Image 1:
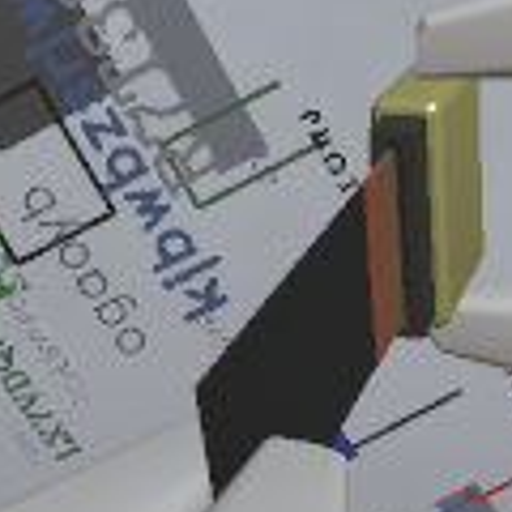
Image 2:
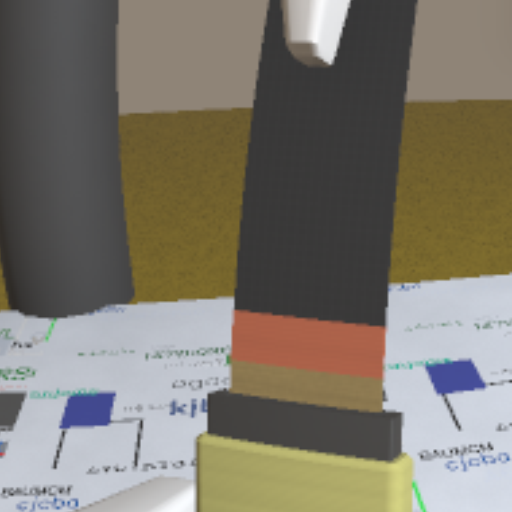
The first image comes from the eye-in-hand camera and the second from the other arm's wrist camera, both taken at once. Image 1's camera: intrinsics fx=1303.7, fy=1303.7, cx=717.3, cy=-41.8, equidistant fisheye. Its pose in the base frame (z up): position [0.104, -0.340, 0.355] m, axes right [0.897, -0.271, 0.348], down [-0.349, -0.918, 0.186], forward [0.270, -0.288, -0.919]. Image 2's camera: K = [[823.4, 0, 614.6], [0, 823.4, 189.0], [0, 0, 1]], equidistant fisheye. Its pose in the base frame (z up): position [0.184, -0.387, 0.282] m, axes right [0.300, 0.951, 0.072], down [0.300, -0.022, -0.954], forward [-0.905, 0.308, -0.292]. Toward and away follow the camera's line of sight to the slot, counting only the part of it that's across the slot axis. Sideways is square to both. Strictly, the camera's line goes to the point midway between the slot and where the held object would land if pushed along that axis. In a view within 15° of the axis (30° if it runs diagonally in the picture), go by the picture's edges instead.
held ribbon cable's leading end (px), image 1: [396, 238]
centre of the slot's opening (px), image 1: [396, 237]
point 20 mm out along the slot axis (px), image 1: [336, 324]
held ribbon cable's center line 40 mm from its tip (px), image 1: [259, 439]
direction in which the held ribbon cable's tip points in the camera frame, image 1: [0.04, -0.19, 0.98]
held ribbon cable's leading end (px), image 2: [303, 402]
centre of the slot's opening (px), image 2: [303, 403]
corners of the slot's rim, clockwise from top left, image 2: [225, 393], [230, 391], [386, 413], [382, 415]
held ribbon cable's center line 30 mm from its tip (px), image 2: [321, 148]
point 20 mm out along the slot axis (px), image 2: [313, 234]
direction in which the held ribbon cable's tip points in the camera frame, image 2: [-0.07, 0.99, -0.10]
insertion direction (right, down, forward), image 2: [-0.07, 0.99, -0.10]
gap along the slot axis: 0.02 cm
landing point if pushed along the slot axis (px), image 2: [303, 403]
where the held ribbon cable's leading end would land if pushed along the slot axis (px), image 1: [396, 237]

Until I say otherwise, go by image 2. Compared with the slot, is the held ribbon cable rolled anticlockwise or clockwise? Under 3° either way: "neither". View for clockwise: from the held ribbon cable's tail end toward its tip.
neither

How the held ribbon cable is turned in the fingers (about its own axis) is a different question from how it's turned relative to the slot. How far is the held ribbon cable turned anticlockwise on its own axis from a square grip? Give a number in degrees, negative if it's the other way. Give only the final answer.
3

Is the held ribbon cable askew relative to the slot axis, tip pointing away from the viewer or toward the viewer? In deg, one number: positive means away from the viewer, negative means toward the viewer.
0

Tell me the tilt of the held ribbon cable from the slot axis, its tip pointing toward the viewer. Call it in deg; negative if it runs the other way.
0
